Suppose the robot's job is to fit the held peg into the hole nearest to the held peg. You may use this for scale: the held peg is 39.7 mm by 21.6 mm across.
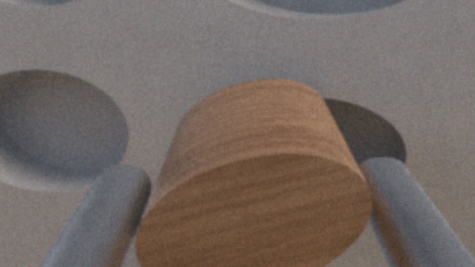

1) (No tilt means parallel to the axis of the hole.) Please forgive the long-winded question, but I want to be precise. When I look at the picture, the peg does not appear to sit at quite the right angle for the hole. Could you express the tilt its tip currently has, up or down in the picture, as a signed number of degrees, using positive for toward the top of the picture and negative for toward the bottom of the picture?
+3°
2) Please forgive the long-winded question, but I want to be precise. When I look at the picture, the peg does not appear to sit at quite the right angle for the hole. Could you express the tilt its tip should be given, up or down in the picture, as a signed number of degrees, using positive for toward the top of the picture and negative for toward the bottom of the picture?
-3°
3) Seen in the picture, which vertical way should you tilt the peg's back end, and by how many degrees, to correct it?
Up, 3°
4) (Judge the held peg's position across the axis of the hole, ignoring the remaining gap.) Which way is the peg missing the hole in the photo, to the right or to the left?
It's missing it to the left.
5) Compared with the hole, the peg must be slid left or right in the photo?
Right
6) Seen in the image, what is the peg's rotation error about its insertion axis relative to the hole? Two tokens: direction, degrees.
anticlockwise 13
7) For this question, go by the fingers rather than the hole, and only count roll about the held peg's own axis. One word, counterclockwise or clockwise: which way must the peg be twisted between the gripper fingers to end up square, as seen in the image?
clockwise
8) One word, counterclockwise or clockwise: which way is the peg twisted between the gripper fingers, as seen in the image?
counterclockwise
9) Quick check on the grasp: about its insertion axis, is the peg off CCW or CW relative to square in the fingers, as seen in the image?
CCW
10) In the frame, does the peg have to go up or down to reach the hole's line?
It has to go down in the frame.
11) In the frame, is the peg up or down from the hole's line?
It's up from the line in the frame.
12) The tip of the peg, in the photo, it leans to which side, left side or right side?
left
